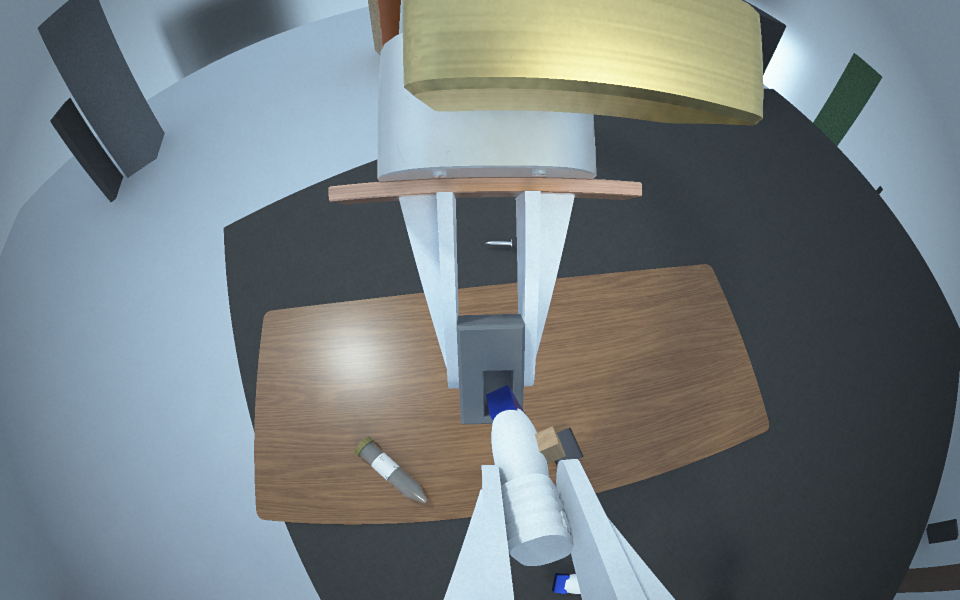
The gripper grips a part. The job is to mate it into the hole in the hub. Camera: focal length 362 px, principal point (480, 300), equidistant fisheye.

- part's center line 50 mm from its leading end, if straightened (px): (522, 495)
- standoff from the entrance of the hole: 8.6 mm
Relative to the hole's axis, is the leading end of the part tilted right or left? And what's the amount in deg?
left, 3°
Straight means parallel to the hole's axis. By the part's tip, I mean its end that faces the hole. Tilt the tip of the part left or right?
Right
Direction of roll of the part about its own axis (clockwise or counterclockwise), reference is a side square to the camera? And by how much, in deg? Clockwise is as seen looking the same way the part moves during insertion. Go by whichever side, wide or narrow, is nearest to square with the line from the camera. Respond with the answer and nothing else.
counterclockwise, 13°
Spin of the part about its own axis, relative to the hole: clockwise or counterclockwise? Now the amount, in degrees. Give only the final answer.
counterclockwise, 26°
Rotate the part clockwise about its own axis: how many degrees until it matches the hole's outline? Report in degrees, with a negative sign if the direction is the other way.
+26
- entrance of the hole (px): (498, 394)
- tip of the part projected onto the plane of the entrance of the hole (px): (504, 393)
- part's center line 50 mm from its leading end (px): (533, 514)
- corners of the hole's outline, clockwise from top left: (483, 371), (513, 370), (512, 415), (484, 416)
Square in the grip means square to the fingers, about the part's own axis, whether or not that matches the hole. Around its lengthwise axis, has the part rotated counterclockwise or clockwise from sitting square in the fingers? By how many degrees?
counterclockwise, 25°
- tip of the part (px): (506, 404)
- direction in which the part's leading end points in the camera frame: [-0.10, -0.42, 0.90]
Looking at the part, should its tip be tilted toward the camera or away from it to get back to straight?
away
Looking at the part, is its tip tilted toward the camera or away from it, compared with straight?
toward
